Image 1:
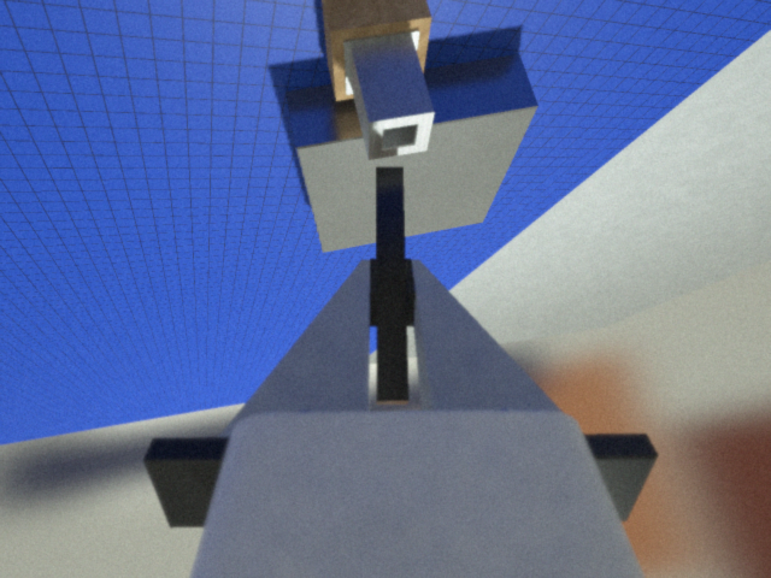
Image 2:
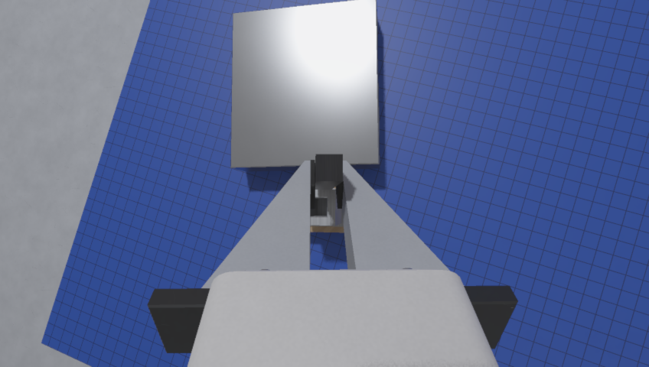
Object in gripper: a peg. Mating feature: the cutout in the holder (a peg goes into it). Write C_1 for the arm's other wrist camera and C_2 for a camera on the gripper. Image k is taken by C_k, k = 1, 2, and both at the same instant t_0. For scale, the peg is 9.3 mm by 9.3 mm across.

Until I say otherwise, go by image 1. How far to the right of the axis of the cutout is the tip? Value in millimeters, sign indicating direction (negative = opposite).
-6
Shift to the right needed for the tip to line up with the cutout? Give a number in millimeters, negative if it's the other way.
6
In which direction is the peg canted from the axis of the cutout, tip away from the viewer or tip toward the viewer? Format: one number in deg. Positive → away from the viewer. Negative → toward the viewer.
3
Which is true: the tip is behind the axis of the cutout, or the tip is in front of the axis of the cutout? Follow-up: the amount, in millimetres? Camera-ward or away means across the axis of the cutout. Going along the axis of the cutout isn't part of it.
behind, 13 mm
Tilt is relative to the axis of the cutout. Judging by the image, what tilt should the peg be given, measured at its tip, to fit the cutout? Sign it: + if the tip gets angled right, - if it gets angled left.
-11°
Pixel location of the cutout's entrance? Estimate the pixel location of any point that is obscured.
x=399, y=137
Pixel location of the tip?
x=389, y=174
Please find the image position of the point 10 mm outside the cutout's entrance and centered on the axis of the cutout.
x=406, y=164
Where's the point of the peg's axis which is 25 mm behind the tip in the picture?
x=390, y=240
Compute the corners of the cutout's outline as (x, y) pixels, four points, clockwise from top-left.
x=384, y=130, x=417, y=124, x=414, y=144, x=382, y=149
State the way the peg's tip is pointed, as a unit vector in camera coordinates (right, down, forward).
[-0.01, -0.95, 0.32]
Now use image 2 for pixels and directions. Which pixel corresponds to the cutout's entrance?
x=317, y=207
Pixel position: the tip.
x=323, y=181
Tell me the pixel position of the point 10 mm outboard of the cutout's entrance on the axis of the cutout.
x=314, y=207
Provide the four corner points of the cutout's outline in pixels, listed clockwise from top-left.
x=308, y=197, x=326, y=197, x=326, y=216, x=308, y=216
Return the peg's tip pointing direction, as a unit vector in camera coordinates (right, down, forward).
[-0.02, 0.06, 1.00]
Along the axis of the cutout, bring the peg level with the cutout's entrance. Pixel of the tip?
x=324, y=181
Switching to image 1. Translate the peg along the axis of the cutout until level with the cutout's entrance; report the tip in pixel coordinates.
x=386, y=163
